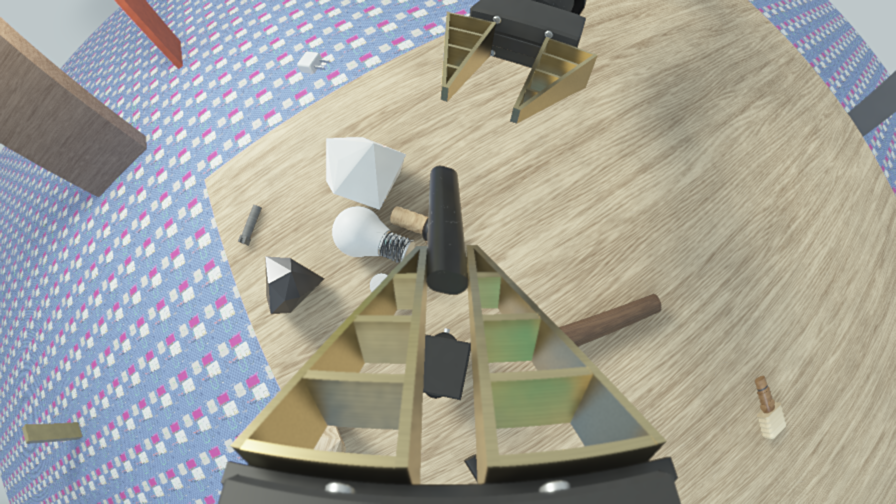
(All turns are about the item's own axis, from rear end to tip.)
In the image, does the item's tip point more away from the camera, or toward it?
away

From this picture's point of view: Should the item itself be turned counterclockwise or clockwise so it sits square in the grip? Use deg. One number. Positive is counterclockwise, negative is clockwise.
20

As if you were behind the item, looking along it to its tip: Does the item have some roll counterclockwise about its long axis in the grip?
no

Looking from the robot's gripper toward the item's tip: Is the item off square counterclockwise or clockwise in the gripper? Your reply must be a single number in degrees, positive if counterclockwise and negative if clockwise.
-20

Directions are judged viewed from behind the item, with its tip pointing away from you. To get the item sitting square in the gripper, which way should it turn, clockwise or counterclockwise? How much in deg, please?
20° counterclockwise
